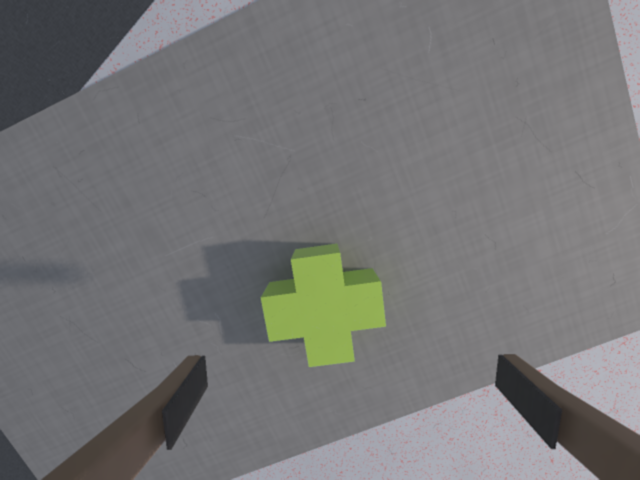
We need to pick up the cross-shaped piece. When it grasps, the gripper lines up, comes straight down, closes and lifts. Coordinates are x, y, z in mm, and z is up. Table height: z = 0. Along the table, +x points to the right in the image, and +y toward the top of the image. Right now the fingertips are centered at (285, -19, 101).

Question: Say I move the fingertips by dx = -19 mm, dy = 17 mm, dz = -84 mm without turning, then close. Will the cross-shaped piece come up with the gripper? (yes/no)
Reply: yes
